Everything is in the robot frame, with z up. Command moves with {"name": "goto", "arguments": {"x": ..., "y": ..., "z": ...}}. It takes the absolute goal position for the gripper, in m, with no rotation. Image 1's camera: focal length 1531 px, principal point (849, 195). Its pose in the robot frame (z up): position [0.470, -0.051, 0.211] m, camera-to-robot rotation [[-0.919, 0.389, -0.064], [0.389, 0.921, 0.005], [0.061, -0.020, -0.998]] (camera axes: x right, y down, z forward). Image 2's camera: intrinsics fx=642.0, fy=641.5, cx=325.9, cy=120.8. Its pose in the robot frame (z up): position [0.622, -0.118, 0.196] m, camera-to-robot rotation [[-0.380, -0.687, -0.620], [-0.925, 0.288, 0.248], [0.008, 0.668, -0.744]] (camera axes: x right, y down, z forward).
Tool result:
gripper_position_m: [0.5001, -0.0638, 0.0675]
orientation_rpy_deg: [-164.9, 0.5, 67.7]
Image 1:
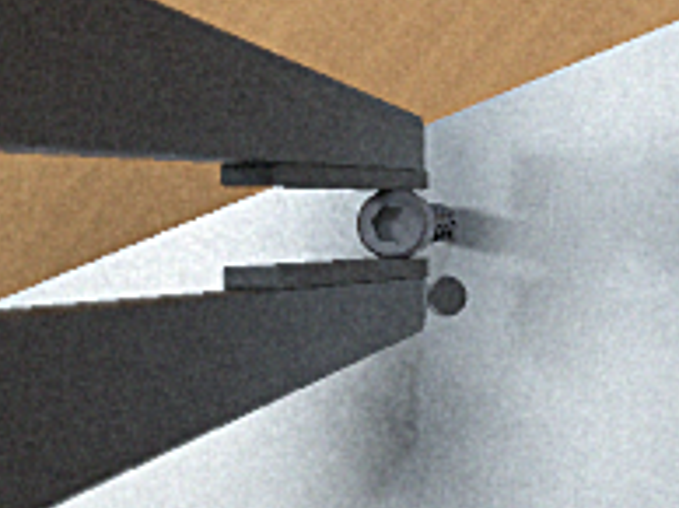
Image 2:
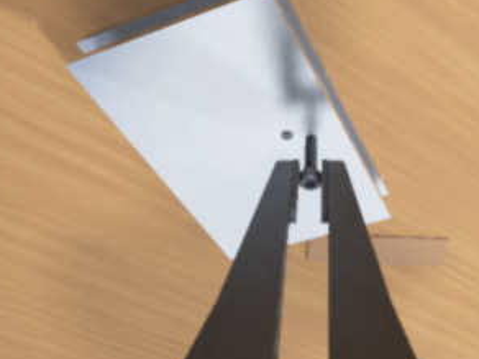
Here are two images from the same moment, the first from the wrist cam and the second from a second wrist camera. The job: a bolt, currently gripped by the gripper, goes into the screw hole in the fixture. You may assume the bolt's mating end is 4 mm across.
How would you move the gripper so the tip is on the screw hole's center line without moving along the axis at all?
{"name": "goto", "arguments": {"x": 0.5025, "y": -0.0567, "z": 0.0675}}
